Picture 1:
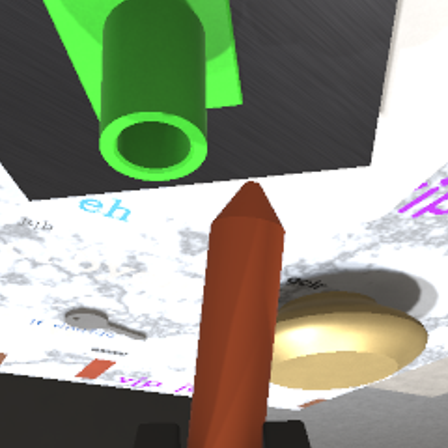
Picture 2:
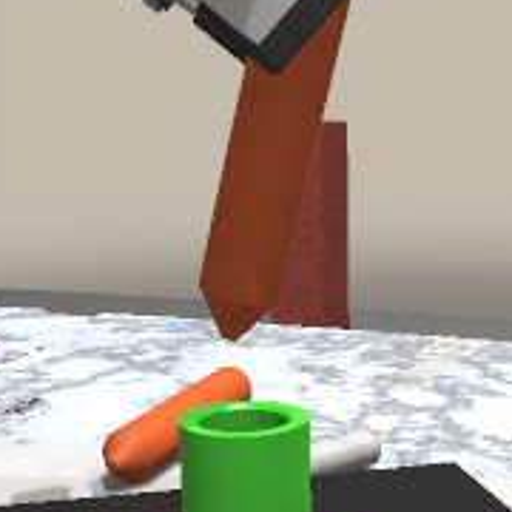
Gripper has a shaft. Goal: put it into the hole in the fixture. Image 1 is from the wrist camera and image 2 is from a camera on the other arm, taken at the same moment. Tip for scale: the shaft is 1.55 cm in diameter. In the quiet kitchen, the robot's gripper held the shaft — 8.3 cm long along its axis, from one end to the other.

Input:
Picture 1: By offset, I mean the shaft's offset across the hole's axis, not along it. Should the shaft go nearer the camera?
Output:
No
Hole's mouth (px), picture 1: [153, 149]
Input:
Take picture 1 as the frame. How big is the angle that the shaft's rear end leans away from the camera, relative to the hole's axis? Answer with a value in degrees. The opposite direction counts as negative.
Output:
13
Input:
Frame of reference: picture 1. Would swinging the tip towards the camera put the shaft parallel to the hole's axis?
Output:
No
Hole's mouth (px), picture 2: [243, 417]
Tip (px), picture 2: [229, 337]
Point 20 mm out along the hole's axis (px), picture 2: [239, 303]
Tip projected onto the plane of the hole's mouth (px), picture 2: [231, 388]
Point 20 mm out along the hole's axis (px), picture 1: [153, 234]
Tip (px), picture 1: [252, 184]
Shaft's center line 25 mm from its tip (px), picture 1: [239, 305]
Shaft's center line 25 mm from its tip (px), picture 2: [257, 209]
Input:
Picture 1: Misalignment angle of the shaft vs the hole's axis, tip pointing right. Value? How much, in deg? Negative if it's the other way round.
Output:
7
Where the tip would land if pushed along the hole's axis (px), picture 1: [250, 143]
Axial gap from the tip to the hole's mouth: 9.8 mm
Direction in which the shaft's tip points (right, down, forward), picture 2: [-0.23, 0.91, 0.33]
